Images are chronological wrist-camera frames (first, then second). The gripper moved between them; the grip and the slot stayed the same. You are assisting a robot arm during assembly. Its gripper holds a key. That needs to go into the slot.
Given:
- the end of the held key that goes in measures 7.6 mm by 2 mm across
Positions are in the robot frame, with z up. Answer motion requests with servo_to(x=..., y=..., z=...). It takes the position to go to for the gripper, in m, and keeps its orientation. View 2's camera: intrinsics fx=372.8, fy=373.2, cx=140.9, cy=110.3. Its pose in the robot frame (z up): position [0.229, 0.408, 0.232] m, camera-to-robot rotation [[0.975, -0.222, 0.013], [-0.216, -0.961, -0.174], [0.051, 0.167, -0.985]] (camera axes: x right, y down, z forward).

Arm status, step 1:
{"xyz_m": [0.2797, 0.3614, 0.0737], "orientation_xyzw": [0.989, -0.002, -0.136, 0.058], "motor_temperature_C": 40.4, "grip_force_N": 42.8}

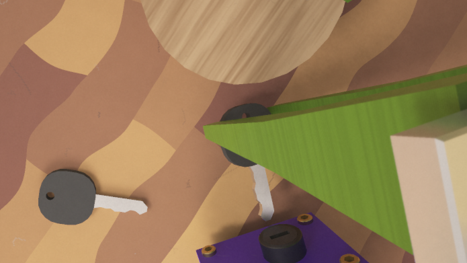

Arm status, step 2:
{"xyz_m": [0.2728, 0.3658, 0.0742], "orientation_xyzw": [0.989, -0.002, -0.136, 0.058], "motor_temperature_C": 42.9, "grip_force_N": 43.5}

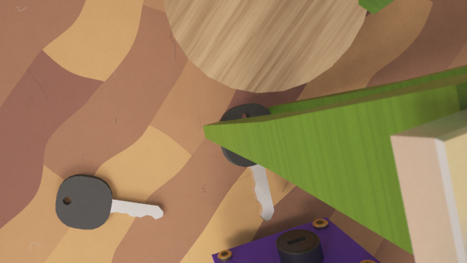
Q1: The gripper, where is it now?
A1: [0.2728, 0.3658, 0.0742]

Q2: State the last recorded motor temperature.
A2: 42.9 C
